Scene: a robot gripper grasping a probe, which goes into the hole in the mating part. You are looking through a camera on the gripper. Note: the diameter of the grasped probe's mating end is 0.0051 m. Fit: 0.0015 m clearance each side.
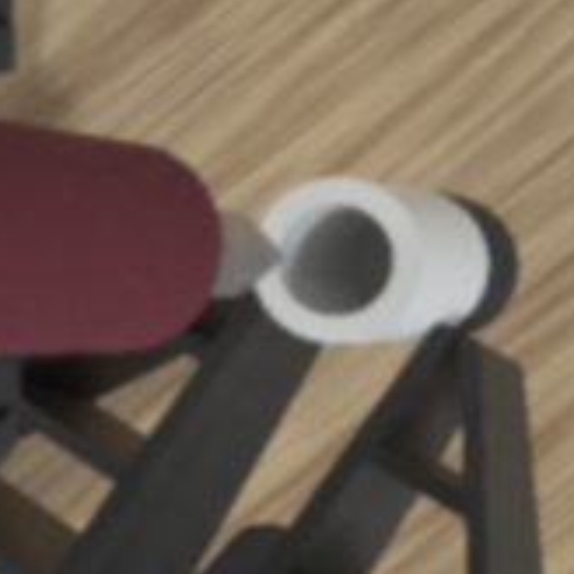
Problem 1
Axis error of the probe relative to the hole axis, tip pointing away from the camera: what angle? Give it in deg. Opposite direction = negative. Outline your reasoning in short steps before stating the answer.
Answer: If it were straight, the probe would be seen about 22° from end-on
It's seen about 22° from end-on
Its tail end leans 22 - 22 = 0°
So: 0

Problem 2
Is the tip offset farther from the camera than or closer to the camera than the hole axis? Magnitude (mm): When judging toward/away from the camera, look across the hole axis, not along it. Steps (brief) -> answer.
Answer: Tip at [277, 257], hole at [334, 260]
Gap along the axis ≈ 15.8 mm
Pushed straight in, it lands at [367, 262]
Its miss has a component of 33.5 px closer to the camera
Scale that way ≈ 14.81 px/mm
Offset = 33.5 / 14.81 = 2.3 mm
So: 2.3 mm closer
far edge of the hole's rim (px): [277, 256]
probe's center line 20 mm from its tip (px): [129, 246]
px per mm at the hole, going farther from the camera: 14.6
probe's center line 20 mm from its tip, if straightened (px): [129, 248]
